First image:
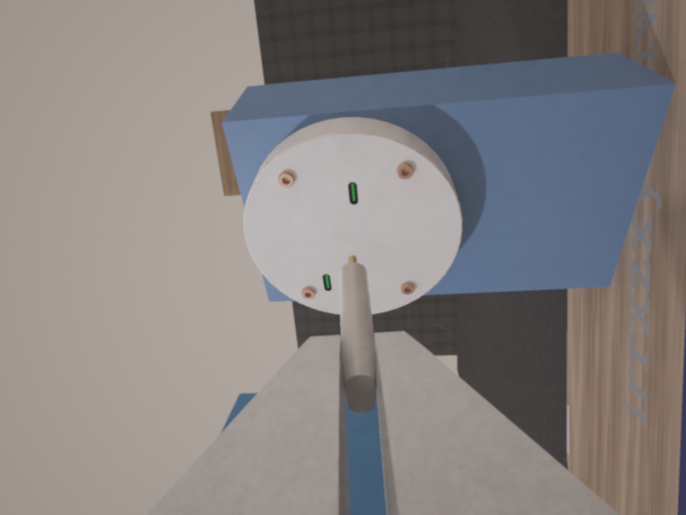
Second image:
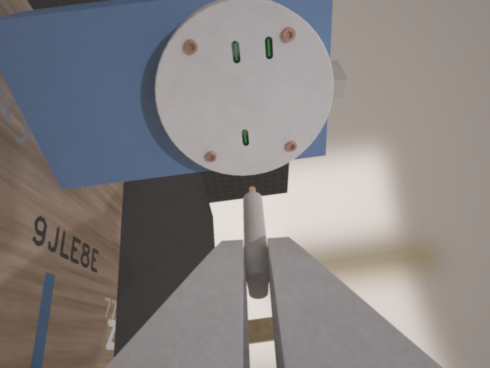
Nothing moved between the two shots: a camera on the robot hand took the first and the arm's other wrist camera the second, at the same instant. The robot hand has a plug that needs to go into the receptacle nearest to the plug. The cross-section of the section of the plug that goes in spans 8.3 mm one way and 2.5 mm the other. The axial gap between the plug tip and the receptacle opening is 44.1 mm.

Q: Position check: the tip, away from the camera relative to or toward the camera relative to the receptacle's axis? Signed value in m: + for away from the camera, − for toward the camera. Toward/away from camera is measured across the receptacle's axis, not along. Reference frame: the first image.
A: -0.0022

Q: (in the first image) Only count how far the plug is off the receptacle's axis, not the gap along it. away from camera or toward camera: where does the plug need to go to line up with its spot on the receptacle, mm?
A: away from camera, 2.2 mm

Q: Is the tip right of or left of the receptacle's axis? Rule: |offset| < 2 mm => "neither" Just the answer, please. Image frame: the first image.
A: neither

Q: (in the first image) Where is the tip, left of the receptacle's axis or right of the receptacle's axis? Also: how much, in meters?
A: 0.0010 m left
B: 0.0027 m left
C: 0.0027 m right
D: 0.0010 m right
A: D

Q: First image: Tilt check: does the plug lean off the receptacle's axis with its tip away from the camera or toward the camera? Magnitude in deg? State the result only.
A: away, 1°

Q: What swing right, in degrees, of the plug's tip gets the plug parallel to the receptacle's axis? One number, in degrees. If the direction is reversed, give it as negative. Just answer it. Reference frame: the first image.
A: 4

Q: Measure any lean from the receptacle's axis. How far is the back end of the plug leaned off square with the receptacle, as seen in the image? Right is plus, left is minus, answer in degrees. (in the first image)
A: 4°

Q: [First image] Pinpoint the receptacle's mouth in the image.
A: (353,193)

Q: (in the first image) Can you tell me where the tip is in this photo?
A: (353,267)

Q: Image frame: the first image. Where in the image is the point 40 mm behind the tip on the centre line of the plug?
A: (360,391)

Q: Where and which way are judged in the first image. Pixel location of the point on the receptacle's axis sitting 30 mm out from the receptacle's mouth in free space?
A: (350,243)

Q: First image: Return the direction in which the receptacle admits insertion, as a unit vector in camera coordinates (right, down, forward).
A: [0.04, -0.60, 0.80]

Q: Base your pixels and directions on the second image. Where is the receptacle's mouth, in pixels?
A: (245,137)

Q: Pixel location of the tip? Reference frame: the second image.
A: (252,195)

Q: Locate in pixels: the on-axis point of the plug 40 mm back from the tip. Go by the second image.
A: (257,284)

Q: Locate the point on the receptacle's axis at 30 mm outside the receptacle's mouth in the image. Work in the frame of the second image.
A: (251,170)

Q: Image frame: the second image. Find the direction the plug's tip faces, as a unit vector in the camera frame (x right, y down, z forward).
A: [-0.02, -0.58, 0.81]

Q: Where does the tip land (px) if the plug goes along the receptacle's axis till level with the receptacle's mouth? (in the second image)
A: (243,141)

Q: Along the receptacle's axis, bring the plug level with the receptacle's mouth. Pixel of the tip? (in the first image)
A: (356,188)

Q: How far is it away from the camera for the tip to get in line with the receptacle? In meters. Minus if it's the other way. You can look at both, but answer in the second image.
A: -0.0020
